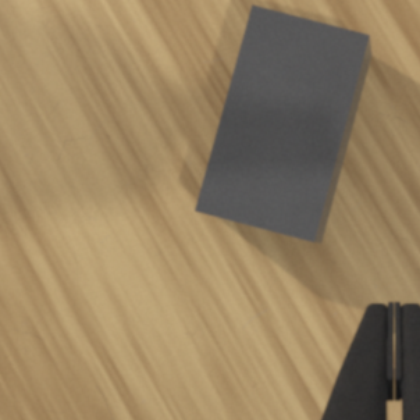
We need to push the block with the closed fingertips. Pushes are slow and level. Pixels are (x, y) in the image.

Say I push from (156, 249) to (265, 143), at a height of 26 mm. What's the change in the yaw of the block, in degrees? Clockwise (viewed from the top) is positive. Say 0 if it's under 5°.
0
